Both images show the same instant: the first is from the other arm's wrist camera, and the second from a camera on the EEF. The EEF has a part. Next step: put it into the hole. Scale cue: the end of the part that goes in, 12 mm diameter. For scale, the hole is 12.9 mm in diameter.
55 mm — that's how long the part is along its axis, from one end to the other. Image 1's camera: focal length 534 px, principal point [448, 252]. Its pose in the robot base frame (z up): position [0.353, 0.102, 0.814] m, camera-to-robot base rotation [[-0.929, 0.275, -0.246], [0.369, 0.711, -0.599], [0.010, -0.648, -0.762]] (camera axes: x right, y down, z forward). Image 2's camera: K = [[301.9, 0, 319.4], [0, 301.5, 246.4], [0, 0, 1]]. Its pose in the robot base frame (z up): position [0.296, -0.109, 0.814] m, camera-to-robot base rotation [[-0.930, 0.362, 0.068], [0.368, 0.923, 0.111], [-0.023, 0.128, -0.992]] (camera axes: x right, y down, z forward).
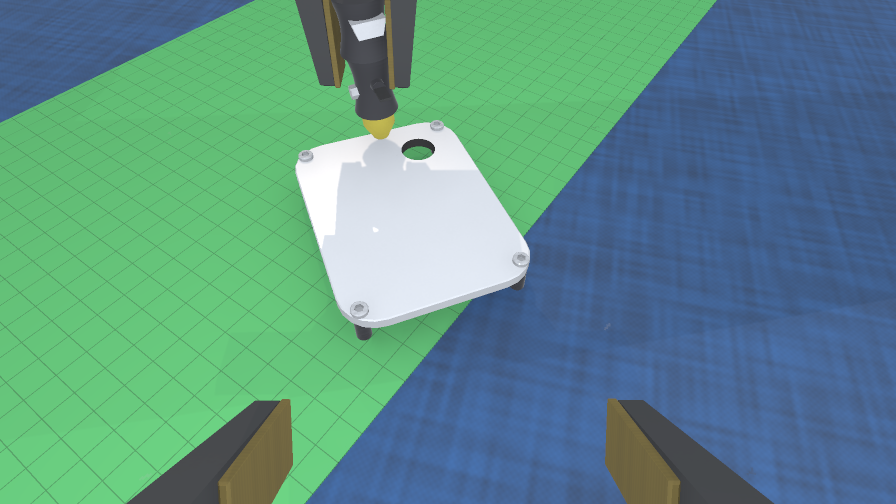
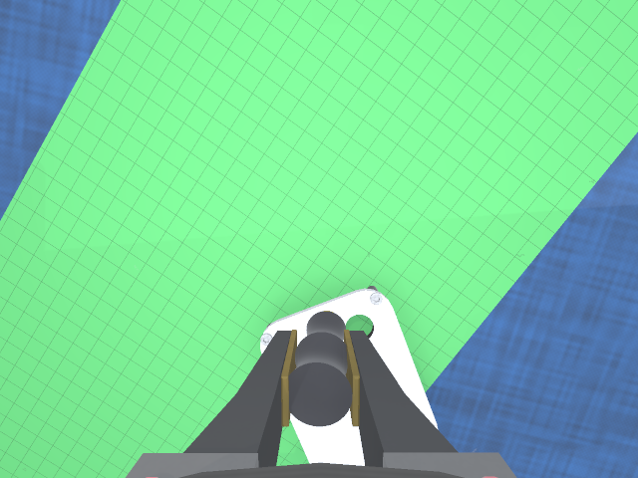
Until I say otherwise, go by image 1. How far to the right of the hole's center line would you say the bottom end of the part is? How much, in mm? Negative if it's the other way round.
-13.8

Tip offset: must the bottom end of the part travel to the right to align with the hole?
Yes

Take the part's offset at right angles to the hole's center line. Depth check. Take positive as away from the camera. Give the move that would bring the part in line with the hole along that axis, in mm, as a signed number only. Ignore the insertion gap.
-6.7

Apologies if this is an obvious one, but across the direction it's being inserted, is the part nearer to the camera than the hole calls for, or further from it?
further
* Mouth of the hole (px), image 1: [418, 149]
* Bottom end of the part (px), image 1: [381, 134]
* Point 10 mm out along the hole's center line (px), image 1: [417, 127]
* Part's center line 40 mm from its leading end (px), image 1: [364, 35]
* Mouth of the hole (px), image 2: [359, 328]
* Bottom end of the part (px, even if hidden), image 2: [327, 319]
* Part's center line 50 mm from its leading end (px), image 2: [318, 384]
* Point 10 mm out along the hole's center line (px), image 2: [362, 337]
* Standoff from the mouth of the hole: 2.8 mm
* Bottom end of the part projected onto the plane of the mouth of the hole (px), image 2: [327, 316]
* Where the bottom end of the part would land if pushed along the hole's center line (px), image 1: [381, 140]
